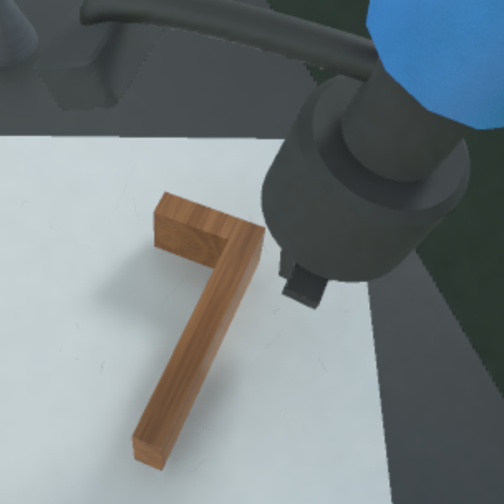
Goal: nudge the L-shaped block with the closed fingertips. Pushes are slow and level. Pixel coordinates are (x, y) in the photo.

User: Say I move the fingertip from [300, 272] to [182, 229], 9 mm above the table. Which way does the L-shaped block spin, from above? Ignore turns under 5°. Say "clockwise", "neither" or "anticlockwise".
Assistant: anticlockwise
